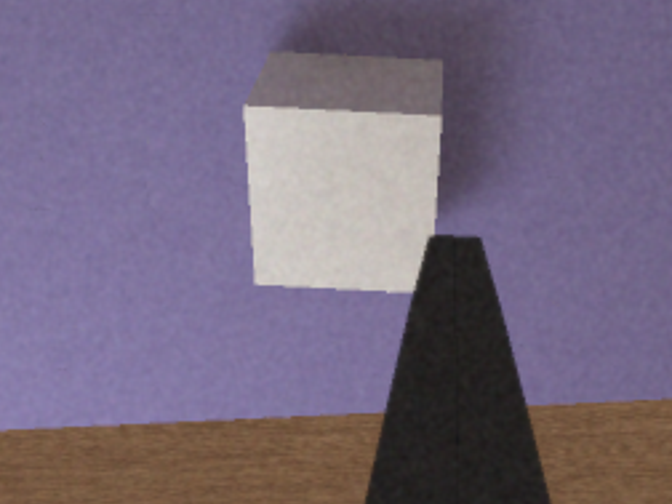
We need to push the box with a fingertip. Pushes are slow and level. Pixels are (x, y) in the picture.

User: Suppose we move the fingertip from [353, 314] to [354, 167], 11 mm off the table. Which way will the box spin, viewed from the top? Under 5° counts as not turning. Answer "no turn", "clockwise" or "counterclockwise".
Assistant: no turn
